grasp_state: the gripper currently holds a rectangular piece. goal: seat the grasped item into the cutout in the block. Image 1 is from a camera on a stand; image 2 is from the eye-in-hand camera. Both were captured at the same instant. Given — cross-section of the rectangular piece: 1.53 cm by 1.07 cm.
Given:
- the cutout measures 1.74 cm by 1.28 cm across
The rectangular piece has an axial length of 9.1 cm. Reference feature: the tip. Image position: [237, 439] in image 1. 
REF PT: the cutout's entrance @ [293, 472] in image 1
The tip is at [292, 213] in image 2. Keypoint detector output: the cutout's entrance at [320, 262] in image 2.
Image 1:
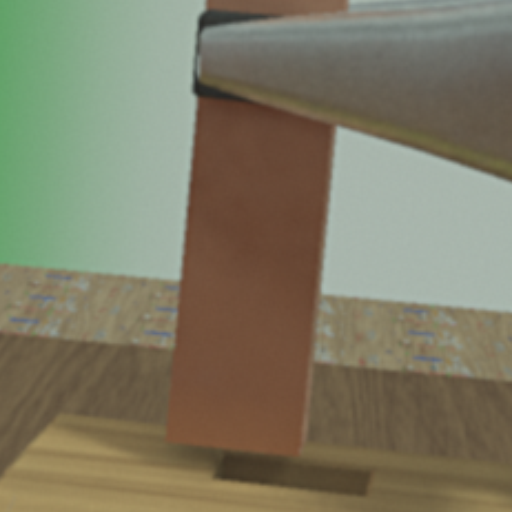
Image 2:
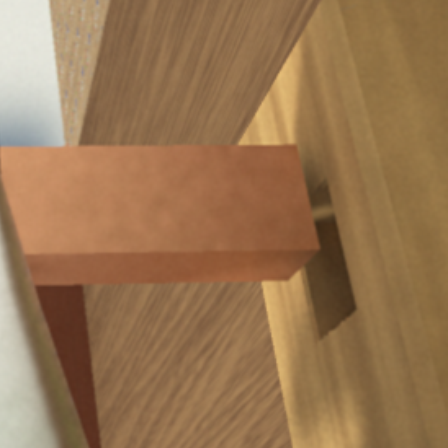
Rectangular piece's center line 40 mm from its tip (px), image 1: [270, 93]

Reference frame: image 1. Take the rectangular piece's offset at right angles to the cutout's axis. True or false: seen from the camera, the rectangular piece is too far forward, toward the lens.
False

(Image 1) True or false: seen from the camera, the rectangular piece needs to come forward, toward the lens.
True

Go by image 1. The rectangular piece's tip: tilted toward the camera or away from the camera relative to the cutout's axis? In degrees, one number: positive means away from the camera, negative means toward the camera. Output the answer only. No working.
-2

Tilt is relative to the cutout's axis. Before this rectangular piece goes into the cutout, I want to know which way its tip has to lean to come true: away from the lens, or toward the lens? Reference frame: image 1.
Away from the lens
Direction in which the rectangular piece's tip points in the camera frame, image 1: [-0.10, 0.99, 0.09]
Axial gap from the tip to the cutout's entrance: 3 mm
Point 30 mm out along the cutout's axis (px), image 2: [95, 269]
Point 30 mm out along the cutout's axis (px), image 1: [318, 213]
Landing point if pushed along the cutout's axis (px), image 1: [235, 463]

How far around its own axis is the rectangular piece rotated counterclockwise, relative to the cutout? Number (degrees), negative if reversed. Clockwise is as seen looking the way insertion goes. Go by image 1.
0
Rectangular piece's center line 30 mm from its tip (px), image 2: [71, 216]
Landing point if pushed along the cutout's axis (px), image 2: [313, 213]
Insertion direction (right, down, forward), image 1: [-0.09, 0.99, 0.12]

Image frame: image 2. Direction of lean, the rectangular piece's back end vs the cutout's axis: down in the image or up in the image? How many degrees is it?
Up, 1°

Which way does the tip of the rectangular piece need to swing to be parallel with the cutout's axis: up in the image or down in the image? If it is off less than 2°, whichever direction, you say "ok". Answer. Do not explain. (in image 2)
ok
